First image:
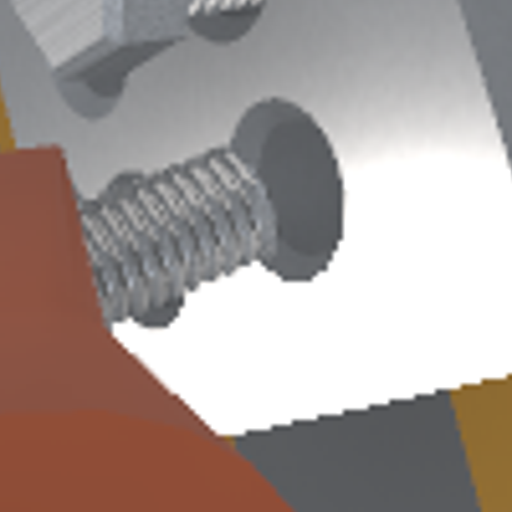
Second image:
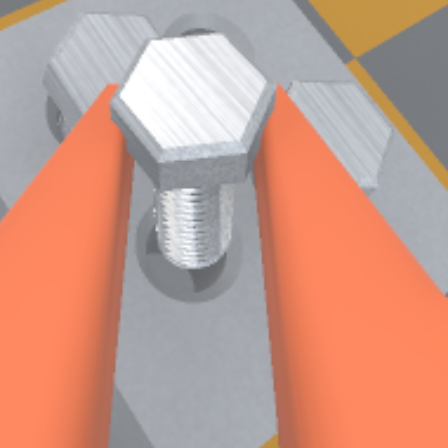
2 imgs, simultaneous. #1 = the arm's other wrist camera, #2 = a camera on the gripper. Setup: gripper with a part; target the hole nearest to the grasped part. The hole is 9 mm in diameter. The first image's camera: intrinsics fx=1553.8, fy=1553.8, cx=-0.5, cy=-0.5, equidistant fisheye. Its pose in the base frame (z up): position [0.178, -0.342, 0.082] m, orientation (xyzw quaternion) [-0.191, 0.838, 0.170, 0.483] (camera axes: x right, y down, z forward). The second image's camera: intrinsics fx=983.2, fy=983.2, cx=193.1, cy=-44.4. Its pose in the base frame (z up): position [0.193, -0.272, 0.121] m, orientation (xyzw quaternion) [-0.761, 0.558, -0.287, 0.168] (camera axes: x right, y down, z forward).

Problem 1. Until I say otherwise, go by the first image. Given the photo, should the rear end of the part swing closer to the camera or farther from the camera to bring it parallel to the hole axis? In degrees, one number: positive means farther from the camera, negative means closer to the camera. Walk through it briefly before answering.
If it were straight, the part would be seen about 54° from end-on
It's seen about 66° from end-on
Its rear end leans 66 - 54 = 12° farther from the camera, so its tip points closer to the camera
So: -12

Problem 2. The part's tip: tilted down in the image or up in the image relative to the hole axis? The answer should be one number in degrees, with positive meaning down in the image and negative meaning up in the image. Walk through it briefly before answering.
Tip at [246, 201]
10 mm back along its center line: [106, 259]
If it were straight, that would be at [113, 230]
The difference has a component of 28.1 px down in the image
At about 16.66 px/mm, that's 28.1 / 16.66 = 1.7 mm
Its rear end leans asin(1.7 / 10) = 10° that way, so its tip points up in the image
So: -10
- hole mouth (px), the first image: [283, 191]
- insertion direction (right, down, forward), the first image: [0.87, -0.10, 0.48]
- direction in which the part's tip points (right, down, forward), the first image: [0.90, -0.31, 0.31]
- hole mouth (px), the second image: [189, 246]
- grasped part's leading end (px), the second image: [193, 234]
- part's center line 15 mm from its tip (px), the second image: [193, 161]
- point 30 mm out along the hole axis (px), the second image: [278, 122]
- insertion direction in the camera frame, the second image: [-0.25, 0.58, 0.78]
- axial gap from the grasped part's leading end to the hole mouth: 2.8 mm
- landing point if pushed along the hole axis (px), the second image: [187, 244]
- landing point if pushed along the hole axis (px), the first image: [280, 194]

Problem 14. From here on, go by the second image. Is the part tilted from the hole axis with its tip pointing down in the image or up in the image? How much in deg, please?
5 degrees down

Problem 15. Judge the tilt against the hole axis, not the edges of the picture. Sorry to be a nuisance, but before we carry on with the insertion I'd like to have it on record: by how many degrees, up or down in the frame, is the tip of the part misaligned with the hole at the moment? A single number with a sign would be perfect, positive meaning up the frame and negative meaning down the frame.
-5°
